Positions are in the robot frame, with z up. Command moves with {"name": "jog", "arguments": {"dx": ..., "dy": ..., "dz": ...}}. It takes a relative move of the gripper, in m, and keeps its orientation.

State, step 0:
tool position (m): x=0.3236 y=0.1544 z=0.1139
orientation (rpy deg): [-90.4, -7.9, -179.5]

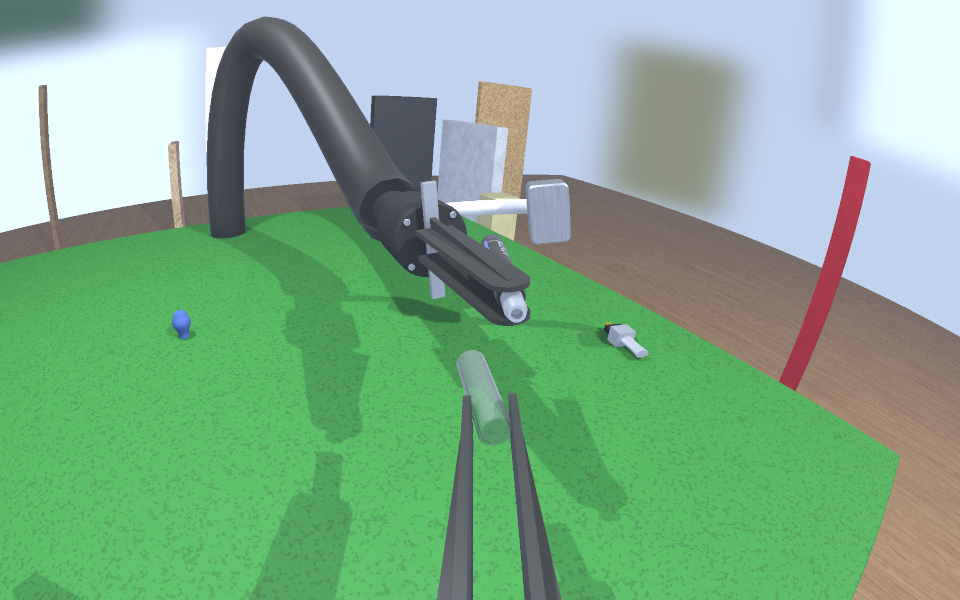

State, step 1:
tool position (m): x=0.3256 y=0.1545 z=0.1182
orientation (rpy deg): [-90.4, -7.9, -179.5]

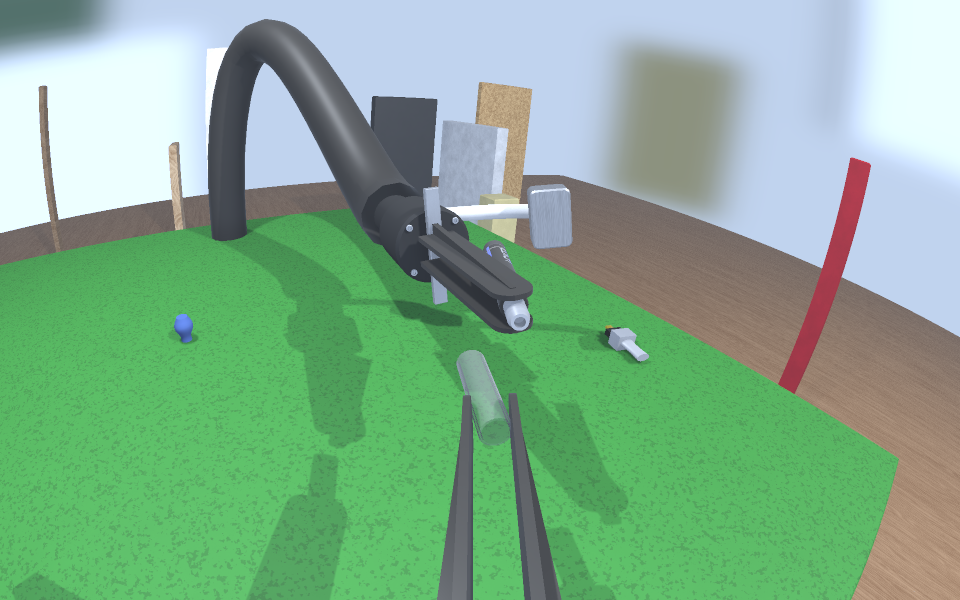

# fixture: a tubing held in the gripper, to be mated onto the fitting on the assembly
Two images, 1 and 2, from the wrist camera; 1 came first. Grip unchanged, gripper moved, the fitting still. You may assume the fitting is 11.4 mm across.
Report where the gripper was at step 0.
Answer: x=0.3236 y=0.1544 z=0.1139

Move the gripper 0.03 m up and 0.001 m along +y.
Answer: {"name": "jog", "arguments": {"dx": 0.0000, "dy": 0.0010, "dz": 0.0300}}

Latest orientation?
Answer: [-90.4, -7.9, -179.5]
